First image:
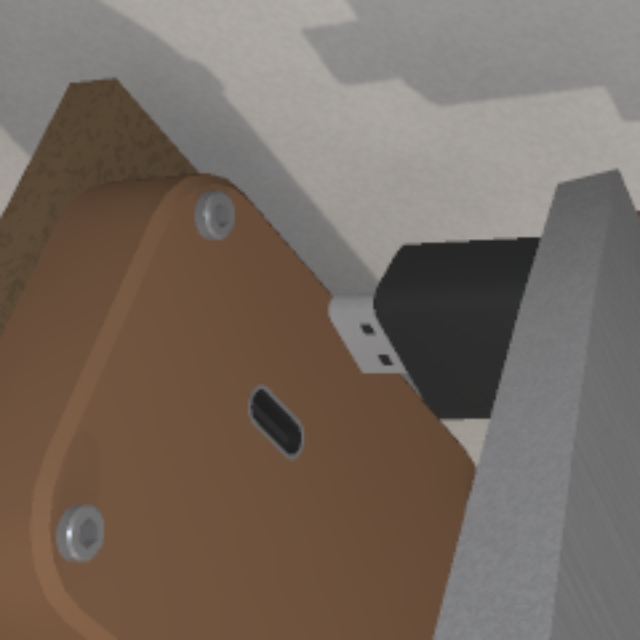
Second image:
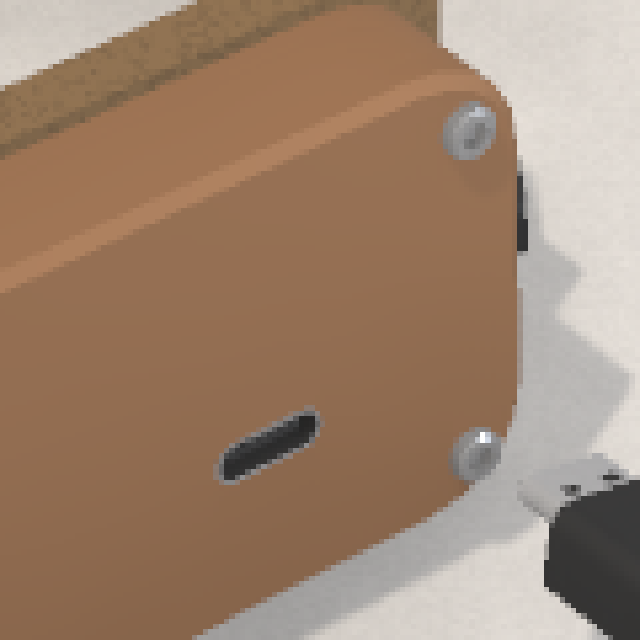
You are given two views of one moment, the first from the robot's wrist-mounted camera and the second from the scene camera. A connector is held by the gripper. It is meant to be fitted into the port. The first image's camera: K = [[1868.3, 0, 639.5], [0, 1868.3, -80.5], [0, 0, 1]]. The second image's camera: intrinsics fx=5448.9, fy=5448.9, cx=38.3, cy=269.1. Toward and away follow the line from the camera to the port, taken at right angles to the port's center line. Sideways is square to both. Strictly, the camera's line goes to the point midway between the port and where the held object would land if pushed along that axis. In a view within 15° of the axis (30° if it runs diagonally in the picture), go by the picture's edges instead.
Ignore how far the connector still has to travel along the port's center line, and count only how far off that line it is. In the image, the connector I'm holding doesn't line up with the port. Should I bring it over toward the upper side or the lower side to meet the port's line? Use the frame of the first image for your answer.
lower
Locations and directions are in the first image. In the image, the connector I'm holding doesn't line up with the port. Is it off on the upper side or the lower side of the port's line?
upper
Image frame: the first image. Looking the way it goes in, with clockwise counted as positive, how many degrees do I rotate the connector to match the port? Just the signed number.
-11.2
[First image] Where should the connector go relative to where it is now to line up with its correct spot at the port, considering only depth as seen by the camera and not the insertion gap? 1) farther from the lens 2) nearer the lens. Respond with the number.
1
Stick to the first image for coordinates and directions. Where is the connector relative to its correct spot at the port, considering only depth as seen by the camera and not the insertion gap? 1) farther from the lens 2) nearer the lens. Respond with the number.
2
